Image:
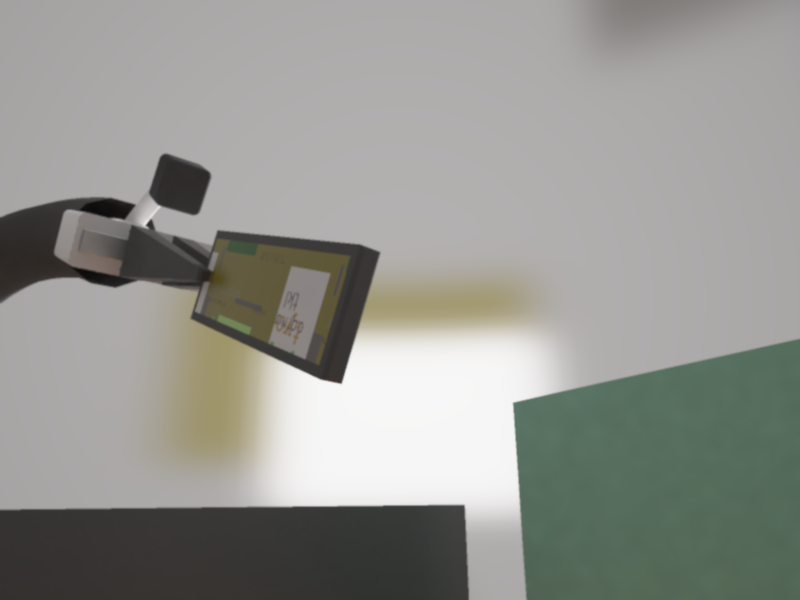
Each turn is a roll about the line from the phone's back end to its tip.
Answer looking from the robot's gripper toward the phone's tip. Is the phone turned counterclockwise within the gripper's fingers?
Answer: Yes
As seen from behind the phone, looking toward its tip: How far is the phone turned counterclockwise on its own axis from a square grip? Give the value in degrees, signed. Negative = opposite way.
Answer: 4
